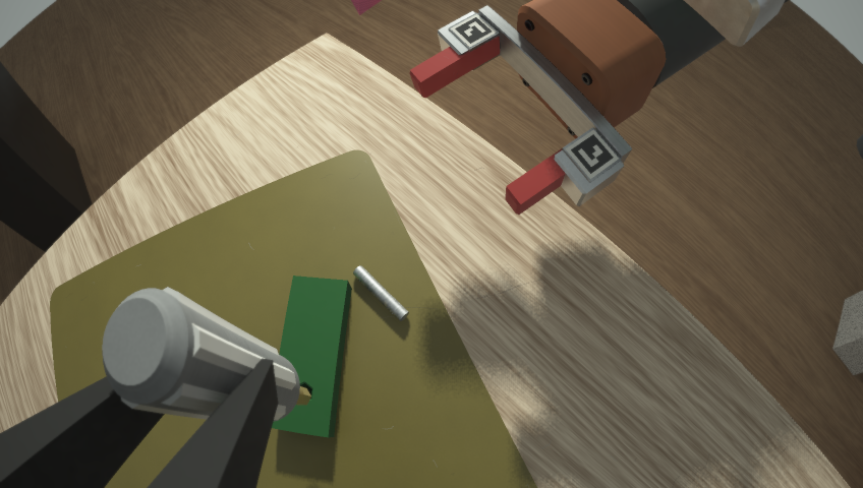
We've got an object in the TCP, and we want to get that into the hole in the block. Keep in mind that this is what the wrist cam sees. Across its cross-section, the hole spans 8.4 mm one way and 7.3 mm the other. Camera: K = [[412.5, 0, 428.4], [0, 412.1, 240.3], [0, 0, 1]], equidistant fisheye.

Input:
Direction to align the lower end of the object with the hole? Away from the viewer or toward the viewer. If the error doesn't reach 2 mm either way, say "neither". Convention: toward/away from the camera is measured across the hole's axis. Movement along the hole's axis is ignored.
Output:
Away

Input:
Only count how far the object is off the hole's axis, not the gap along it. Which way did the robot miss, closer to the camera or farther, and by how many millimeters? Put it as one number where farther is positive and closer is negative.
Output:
-3.8 mm

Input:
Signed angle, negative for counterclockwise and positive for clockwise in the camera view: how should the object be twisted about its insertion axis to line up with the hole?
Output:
-21°

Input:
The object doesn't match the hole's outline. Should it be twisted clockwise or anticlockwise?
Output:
anticlockwise

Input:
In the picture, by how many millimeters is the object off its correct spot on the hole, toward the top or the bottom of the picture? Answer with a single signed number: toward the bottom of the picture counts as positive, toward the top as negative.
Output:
+1.7 mm

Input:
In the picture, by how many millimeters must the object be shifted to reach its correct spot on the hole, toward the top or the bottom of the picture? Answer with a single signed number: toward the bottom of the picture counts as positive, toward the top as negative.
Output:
-1.7 mm

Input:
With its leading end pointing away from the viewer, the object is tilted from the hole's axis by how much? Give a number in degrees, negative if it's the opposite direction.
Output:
-2

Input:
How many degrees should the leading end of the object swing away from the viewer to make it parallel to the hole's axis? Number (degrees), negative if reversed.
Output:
2
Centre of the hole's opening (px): (303, 392)
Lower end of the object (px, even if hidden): (302, 396)
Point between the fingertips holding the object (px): (225, 370)
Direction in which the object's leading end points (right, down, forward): [0.04, 0.43, 0.90]
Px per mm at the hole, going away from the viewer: 2.3
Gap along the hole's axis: 11.6 mm
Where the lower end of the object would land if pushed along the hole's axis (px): (310, 399)
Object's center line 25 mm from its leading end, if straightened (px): (282, 390)
